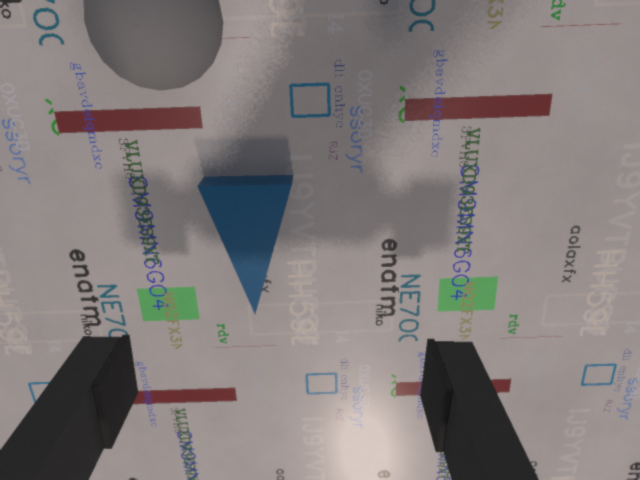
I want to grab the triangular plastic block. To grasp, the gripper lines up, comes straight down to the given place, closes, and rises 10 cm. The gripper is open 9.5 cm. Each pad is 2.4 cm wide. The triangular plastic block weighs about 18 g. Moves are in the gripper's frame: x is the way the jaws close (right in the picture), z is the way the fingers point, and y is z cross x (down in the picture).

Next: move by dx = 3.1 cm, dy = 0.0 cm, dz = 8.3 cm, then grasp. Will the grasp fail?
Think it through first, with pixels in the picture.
Open fingertips: (257, 257) and (455, 260)
Their height above the table: 0.6 cm
Way in: a finger hits the triangular plastic block at (254, 287).
Answer: Yes.

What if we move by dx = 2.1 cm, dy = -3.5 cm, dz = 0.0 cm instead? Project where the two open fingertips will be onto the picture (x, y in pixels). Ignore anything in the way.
(189, 269) and (503, 274)

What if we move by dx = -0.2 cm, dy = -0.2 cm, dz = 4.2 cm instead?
(163, 293) and (399, 297)
